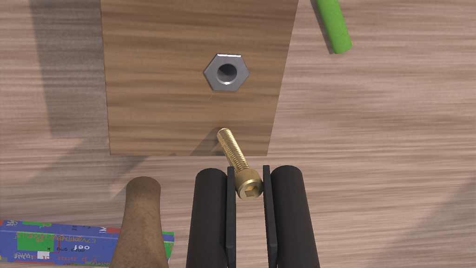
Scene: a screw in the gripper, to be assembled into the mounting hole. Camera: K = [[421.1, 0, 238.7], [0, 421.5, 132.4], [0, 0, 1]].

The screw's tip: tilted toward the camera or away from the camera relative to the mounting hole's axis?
Toward

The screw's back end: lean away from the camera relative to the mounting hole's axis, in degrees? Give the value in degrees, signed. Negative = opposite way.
2

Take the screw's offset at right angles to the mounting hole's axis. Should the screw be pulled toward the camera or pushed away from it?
pulled

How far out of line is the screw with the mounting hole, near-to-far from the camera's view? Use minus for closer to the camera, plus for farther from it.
+24 mm

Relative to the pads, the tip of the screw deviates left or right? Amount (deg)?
17° left

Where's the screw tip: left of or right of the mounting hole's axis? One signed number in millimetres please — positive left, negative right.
6

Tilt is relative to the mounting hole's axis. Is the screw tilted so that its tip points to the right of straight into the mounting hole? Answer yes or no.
no

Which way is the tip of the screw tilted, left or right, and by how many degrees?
Left, 9 degrees
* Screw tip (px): [223, 133]
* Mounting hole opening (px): [227, 73]
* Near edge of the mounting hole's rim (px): [225, 65]
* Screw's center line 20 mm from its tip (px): [239, 166]
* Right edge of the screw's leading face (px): [231, 131]
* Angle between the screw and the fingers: 17°
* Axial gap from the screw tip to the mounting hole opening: 2 mm
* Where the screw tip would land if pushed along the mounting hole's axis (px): [223, 131]
